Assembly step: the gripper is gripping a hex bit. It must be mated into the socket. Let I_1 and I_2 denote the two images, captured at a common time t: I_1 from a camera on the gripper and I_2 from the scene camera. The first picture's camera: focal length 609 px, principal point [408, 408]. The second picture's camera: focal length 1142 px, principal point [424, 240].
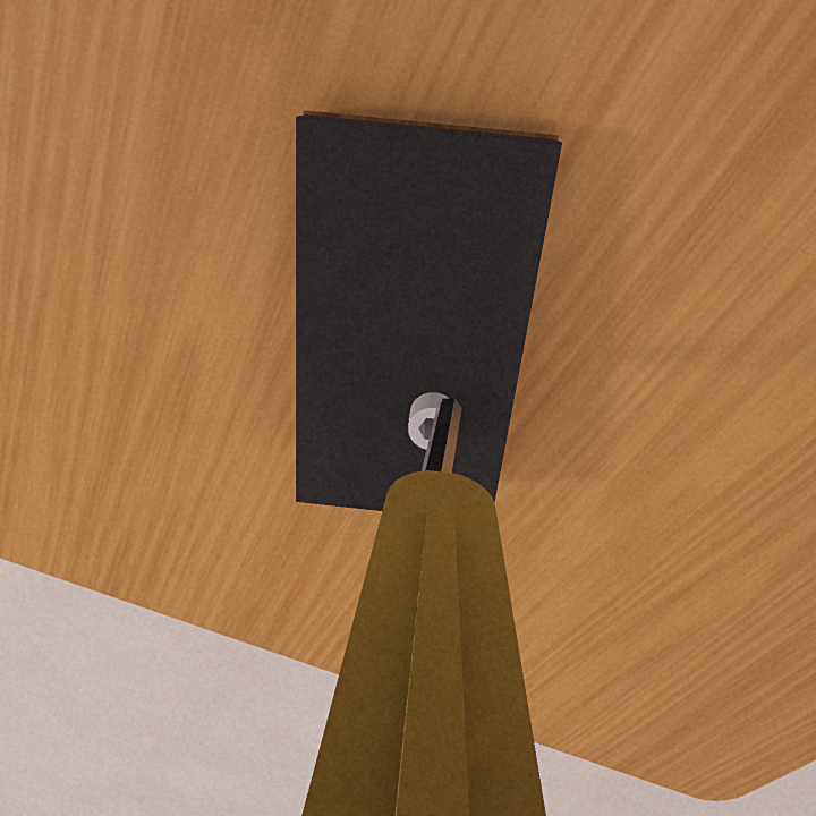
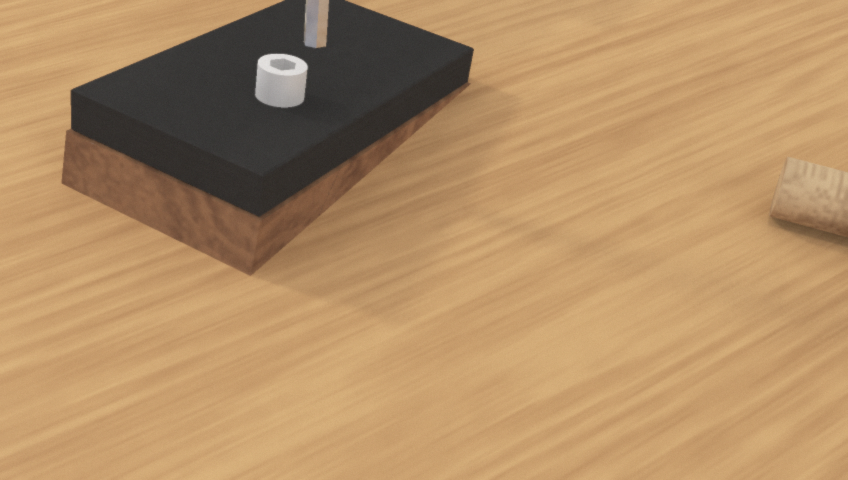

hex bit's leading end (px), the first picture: [449, 407]
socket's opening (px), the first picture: [432, 429]
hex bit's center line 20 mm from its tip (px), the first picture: [437, 467]
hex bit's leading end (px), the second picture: [314, 45]
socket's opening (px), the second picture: [282, 64]
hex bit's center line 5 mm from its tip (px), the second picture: [316, 17]
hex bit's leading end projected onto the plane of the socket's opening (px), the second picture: [313, 58]
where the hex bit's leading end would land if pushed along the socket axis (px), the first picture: [449, 400]

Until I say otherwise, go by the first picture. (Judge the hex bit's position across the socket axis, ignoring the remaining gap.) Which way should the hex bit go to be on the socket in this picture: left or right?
left

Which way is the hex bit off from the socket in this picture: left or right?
right

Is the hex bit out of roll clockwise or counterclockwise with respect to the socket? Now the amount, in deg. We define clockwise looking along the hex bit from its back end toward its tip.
counterclockwise, 11 degrees

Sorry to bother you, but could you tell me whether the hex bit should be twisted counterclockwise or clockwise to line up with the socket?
Clockwise

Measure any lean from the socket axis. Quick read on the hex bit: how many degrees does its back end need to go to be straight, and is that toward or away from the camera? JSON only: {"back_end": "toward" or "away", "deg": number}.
{"back_end": "away", "deg": 3}

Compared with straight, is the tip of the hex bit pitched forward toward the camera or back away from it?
The tip is pitched back away from the camera.

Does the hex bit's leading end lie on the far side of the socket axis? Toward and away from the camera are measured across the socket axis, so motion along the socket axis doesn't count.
no
